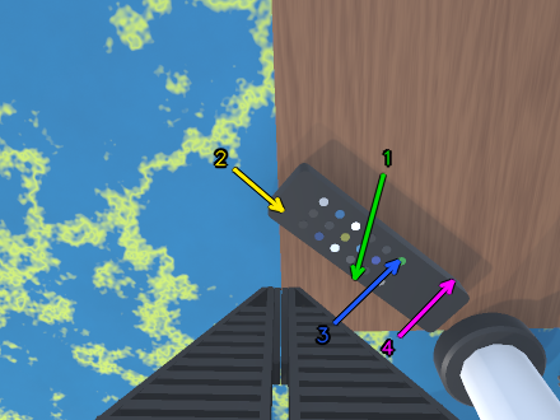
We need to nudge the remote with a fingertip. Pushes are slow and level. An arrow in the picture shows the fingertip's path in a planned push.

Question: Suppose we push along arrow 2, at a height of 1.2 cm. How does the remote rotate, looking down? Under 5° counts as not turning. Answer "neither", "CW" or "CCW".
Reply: neither
